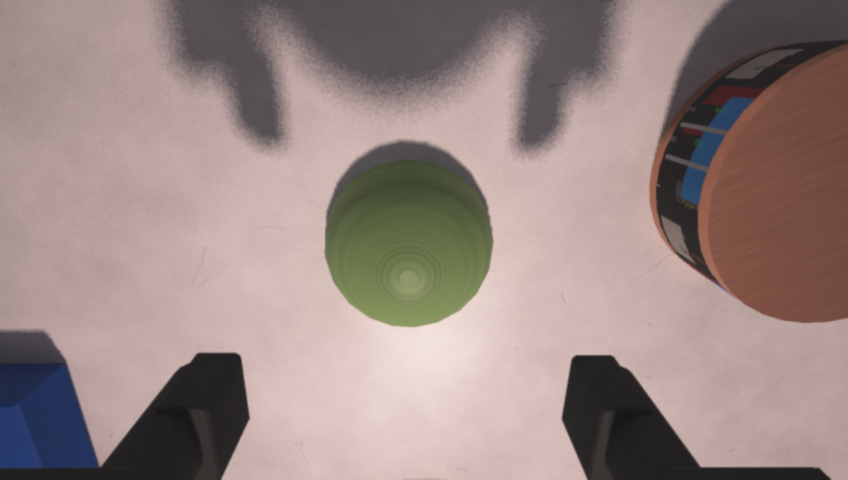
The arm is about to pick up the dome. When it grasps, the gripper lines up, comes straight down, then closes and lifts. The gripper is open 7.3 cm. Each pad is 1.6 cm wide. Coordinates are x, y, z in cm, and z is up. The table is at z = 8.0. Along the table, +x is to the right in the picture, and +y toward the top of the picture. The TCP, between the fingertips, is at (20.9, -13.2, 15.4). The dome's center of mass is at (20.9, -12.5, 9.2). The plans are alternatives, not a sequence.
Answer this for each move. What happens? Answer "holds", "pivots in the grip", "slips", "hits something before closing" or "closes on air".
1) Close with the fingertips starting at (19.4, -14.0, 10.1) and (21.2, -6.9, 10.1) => hits something before closing
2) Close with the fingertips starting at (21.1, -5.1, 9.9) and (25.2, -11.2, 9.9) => closes on air
